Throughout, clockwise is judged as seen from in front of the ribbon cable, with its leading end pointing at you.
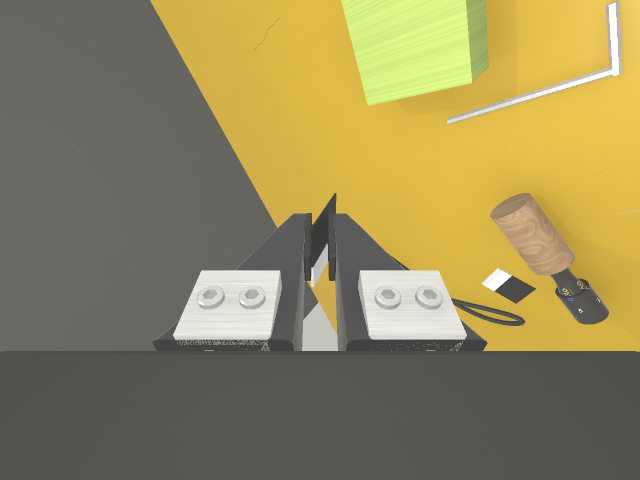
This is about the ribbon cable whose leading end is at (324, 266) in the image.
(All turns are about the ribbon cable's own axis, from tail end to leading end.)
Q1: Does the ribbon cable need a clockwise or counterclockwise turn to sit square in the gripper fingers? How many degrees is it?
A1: 22 degrees clockwise
